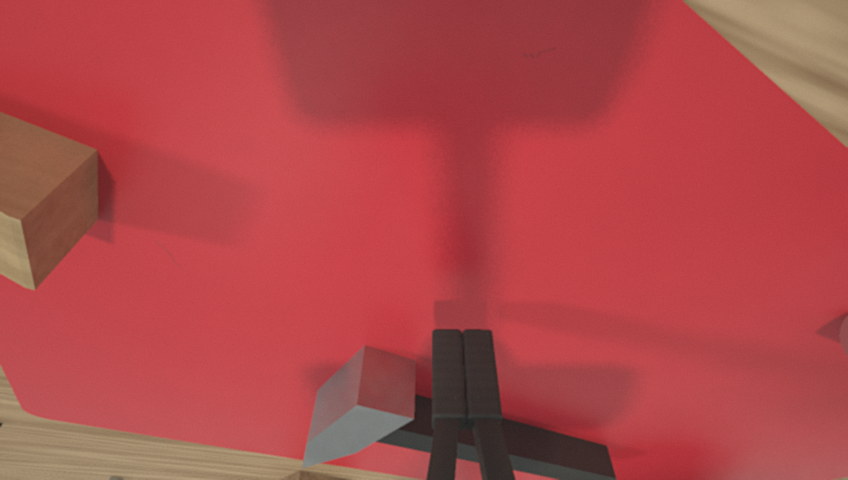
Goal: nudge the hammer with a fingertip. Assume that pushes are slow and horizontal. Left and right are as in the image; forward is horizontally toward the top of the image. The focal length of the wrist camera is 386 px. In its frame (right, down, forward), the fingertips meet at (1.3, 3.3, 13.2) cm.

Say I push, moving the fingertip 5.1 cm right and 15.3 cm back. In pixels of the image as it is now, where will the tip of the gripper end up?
(526, 465)

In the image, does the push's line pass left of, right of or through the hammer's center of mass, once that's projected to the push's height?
Right of it

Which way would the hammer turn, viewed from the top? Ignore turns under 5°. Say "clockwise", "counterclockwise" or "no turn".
clockwise
